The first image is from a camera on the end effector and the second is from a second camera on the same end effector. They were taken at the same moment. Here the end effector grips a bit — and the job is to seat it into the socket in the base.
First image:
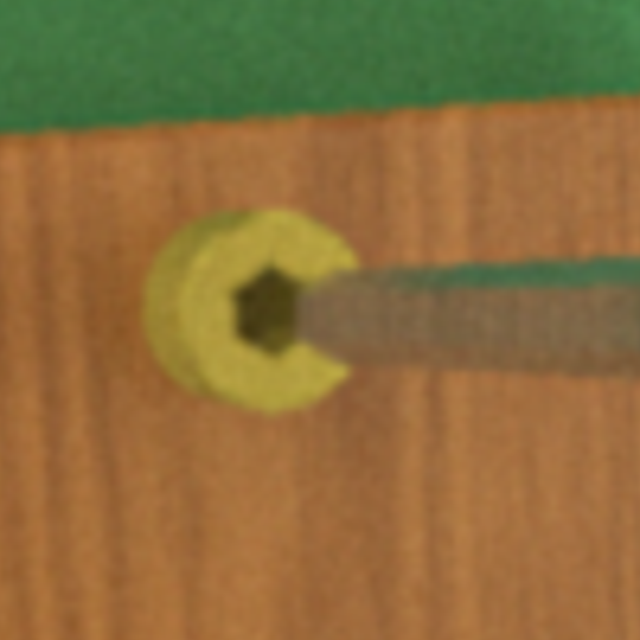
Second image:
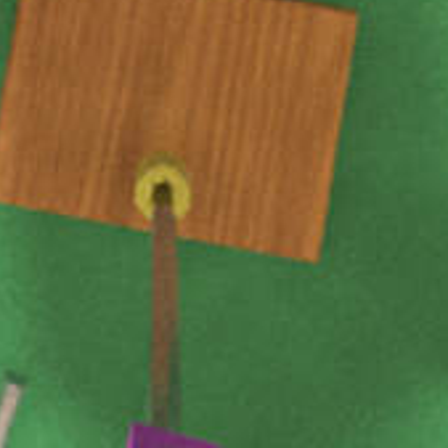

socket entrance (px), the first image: (277, 312)
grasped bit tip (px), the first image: (333, 316)
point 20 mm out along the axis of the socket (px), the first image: (427, 331)
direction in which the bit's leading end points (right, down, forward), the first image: [-0.25, 0.00, 0.97]
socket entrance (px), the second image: (162, 195)
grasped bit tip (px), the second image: (162, 216)
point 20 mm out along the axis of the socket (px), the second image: (163, 247)
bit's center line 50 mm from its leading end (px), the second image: (163, 401)
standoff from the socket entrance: 8.1 mm
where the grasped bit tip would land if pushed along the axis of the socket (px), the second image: (162, 196)
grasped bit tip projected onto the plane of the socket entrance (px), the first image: (278, 310)
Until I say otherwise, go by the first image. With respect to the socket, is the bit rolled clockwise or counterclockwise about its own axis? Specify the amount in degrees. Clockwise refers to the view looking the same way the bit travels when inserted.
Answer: clockwise, 5°
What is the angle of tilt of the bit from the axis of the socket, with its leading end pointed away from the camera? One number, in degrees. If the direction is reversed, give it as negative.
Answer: 0
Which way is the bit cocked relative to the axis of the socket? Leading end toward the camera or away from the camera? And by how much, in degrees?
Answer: 0°
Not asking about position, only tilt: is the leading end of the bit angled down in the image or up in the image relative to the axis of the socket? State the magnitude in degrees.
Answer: down, 3°
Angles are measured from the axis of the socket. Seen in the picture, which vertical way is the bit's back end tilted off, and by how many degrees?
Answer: Up, 3°
